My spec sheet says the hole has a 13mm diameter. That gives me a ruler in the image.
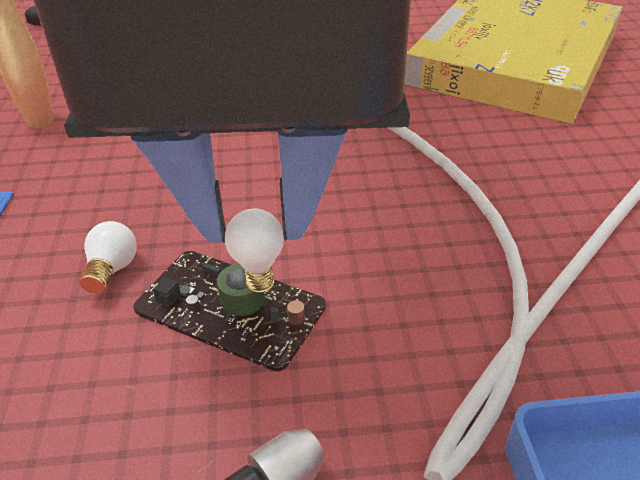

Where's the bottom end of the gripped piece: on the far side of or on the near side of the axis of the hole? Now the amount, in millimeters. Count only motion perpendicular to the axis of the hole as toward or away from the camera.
near side, 7 mm
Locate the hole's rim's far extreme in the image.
[238, 269]
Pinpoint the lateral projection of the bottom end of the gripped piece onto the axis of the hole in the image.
[239, 274]
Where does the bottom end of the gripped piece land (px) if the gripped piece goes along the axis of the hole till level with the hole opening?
[261, 288]
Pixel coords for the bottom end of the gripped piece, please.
[260, 283]
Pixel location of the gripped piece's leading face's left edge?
[247, 285]
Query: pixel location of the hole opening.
[239, 279]
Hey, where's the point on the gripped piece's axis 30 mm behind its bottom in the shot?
[253, 231]
